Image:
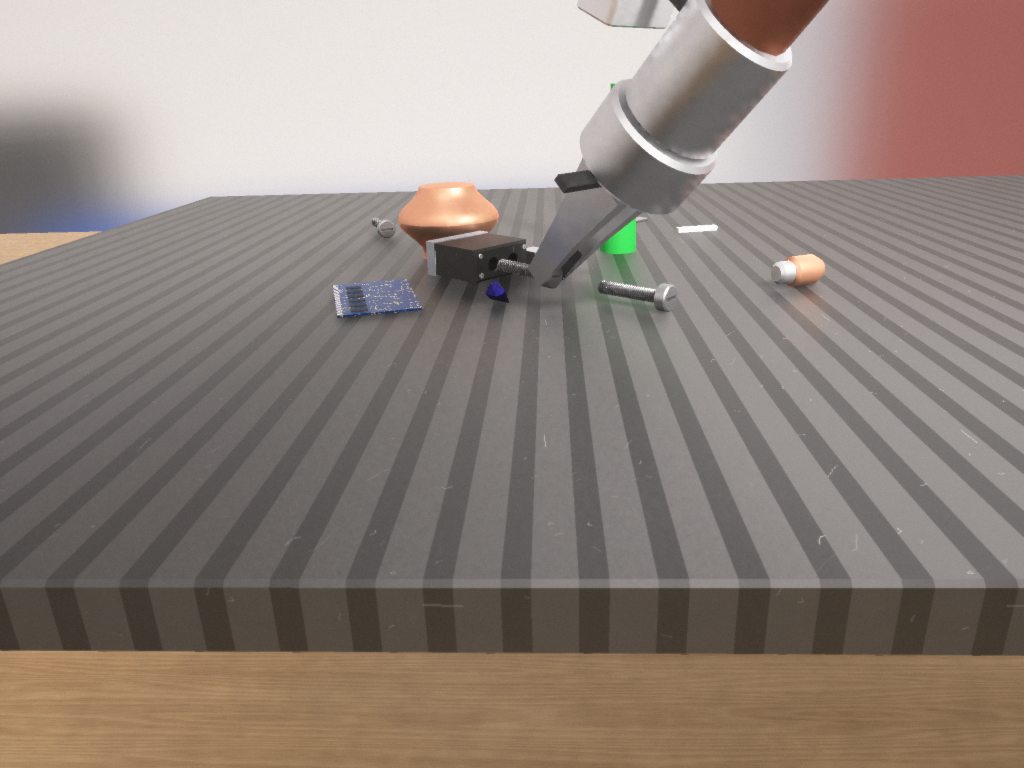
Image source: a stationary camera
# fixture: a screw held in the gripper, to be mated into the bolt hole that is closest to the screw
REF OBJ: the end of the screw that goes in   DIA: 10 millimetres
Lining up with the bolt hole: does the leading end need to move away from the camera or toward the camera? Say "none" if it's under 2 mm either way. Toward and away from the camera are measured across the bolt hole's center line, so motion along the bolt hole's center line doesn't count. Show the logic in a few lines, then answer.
Leading end at (501, 265), bolt hole at (493, 264)
Gap along the axis ≈ 13.2 mm
Pushed straight in, it lands at (490, 262)
Its miss has a component of 3.4 px toward the camera
Scale that way ≈ 0.88 px/mm
Offset = 3.4 / 0.88 = 3.9 mm
Answer: away
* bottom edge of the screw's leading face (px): (500, 270)
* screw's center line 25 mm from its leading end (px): (523, 269)
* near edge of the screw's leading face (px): (497, 264)
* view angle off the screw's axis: 45 deg
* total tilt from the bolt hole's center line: 1 deg
